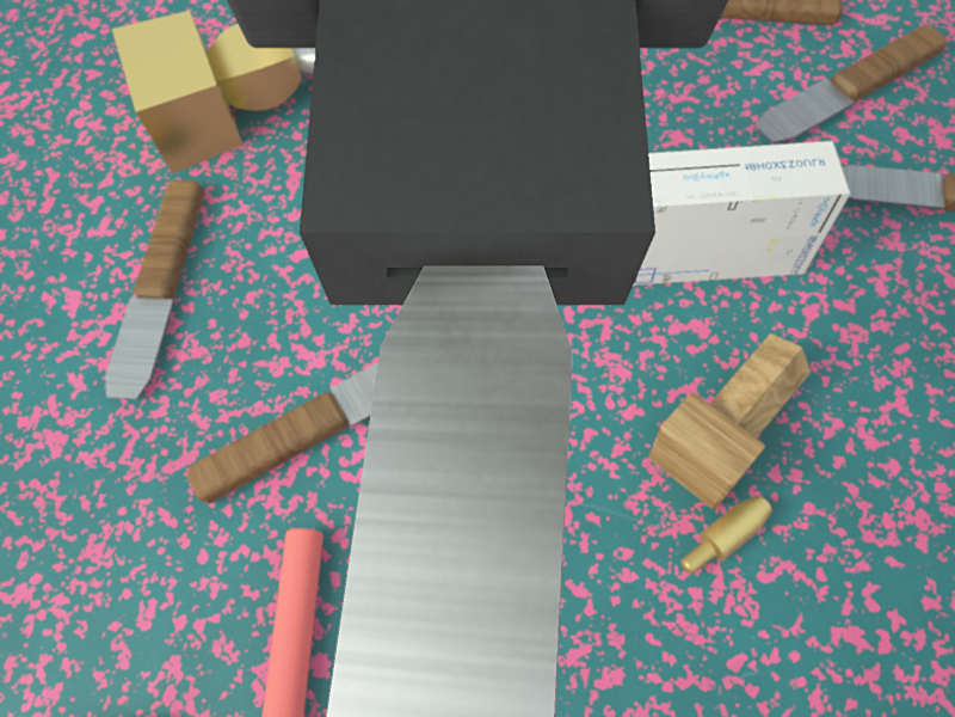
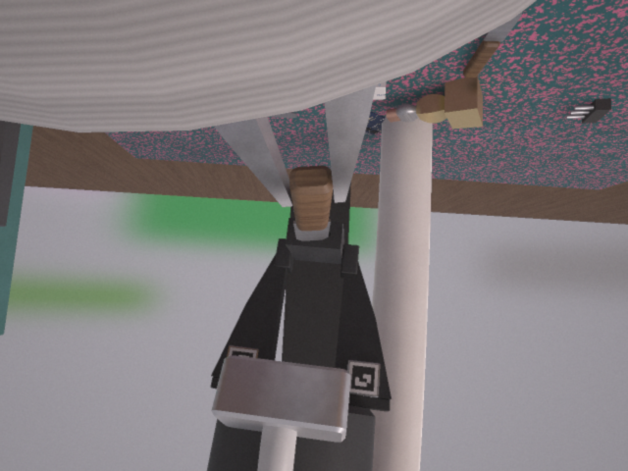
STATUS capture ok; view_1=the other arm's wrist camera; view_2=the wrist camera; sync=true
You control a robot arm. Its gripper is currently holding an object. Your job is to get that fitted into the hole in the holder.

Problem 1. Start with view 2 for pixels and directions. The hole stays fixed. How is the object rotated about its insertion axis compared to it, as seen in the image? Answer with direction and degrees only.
counterclockwise 10 degrees
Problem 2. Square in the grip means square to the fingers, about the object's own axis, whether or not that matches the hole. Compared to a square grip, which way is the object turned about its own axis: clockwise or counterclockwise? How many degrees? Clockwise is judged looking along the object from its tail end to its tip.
0 degrees
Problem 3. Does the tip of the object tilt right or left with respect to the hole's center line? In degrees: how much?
left, 5 degrees
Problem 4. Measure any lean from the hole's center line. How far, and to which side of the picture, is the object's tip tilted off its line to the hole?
5° to the left
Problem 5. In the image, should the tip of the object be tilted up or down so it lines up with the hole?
down
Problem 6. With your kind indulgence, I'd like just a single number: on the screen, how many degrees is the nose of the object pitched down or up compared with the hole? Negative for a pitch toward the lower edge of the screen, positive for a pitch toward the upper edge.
+2°
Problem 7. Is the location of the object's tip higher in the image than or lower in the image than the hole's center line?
lower
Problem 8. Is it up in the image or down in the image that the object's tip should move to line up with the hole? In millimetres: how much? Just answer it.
up, 4 mm
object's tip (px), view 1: x=483, y=267
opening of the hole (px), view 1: x=477, y=272
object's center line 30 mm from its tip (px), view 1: x=449, y=618
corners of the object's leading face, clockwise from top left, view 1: x=423, y=266, x=543, y=265, x=544, y=269, x=425, y=269
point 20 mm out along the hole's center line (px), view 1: x=477, y=481
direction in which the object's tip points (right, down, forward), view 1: [0.09, -0.93, 0.37]
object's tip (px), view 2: x=312, y=239
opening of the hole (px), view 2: x=314, y=233
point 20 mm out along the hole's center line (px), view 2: x=310, y=223
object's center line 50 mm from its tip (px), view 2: x=311, y=216
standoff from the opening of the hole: 2 mm
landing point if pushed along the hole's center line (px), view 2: x=312, y=240
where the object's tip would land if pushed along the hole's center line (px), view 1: x=483, y=251
